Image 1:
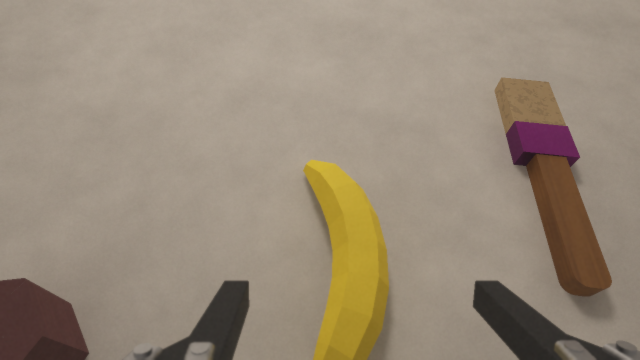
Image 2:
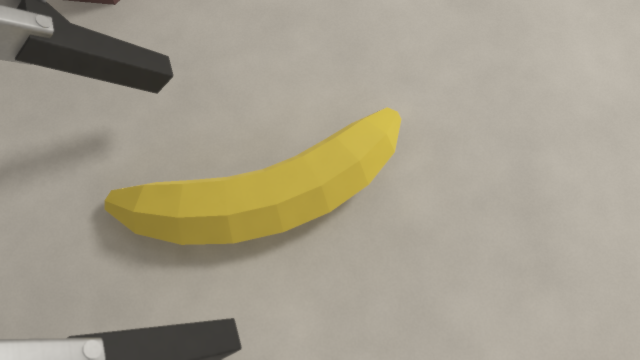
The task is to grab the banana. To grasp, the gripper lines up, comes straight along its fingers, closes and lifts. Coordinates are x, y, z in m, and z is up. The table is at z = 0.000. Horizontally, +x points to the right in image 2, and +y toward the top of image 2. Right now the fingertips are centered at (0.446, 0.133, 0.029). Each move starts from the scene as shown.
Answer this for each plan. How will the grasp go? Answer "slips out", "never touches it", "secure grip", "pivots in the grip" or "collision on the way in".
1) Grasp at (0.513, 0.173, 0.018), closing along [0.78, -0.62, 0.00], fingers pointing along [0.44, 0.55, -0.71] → slips out
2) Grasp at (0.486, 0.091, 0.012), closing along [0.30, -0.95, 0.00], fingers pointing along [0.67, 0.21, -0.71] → collision on the way in
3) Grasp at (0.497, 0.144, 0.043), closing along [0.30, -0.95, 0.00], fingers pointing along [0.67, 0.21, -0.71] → never touches it
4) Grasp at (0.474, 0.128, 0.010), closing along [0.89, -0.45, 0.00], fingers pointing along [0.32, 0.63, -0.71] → collision on the way in
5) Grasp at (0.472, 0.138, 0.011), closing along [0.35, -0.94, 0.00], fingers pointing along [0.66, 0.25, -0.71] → secure grip
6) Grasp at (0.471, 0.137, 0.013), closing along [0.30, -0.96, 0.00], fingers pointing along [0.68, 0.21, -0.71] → secure grip
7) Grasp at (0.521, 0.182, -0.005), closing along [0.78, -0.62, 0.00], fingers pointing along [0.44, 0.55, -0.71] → collision on the way in
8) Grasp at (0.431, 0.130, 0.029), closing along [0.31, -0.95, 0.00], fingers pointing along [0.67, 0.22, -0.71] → never touches it
